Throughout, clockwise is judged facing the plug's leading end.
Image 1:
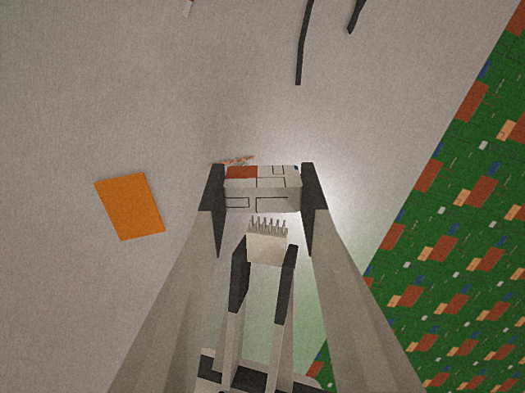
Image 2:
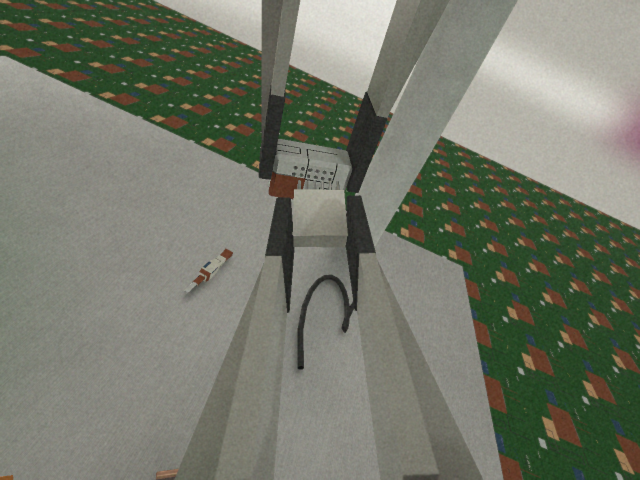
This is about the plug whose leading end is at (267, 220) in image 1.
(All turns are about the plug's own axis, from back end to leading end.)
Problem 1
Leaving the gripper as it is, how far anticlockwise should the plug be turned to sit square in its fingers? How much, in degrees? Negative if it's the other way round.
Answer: -4

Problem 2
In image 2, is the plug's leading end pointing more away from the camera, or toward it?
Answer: away
